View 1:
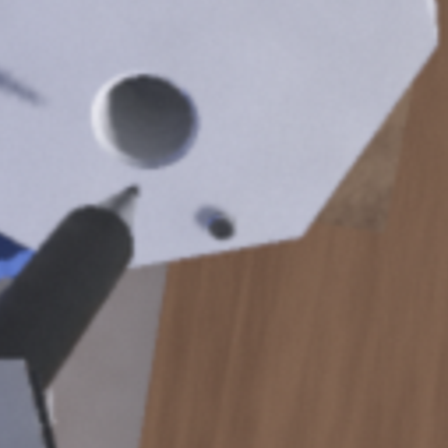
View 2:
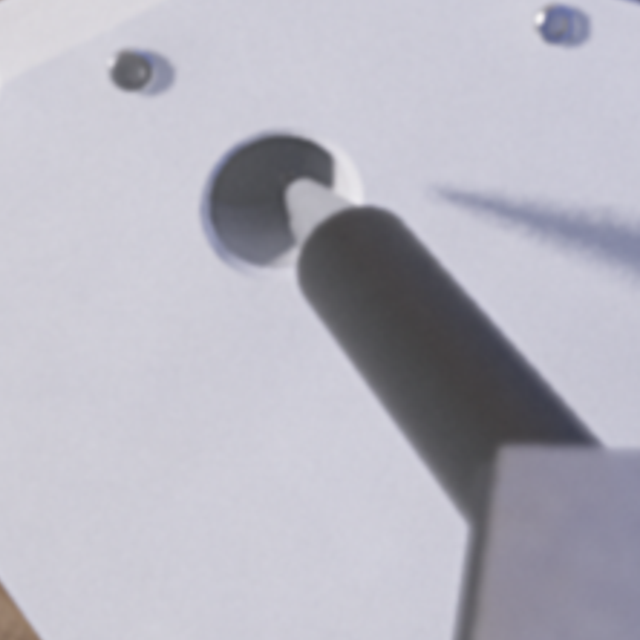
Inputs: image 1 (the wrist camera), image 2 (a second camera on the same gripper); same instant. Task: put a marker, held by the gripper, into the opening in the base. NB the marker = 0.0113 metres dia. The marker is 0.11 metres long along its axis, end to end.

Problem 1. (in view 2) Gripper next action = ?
Swing the marker's back end 5.5 degrees left and 4.7 degrees up in the image, pivoting on its leading end. Shift the marker 0.007 m down in the image. Then guide it straight in.
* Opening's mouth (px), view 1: [144, 120]
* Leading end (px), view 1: [136, 187]
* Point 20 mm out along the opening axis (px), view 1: [121, 176]
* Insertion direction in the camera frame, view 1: [0.33, -0.43, 0.84]
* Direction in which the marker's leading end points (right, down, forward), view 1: [0.42, -0.34, 0.84]
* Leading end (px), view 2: [286, 175]
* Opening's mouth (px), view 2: [282, 205]
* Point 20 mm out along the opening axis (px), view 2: [321, 270]
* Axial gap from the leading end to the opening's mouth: 0.010 m
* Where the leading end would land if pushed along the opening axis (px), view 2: [267, 146]
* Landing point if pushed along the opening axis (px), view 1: [147, 159]

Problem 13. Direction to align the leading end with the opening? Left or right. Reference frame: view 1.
Left

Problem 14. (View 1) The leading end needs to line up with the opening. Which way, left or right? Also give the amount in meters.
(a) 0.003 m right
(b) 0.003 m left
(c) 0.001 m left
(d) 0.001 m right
b
